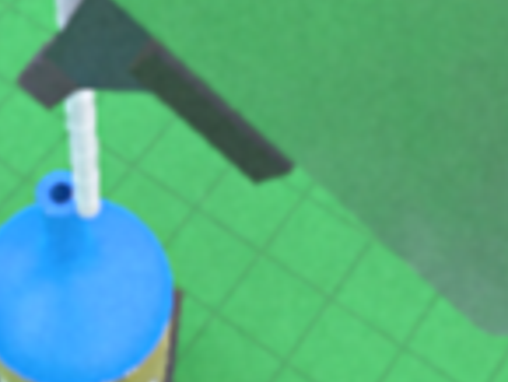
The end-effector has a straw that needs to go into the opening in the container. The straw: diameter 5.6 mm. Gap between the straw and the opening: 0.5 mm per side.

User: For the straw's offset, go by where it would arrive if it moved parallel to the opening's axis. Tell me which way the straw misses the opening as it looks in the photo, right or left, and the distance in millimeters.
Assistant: Right, 6.5 millimeters
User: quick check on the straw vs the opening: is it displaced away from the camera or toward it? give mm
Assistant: toward the camera, 5.2 mm
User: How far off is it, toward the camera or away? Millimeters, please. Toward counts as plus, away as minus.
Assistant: +5.2 mm
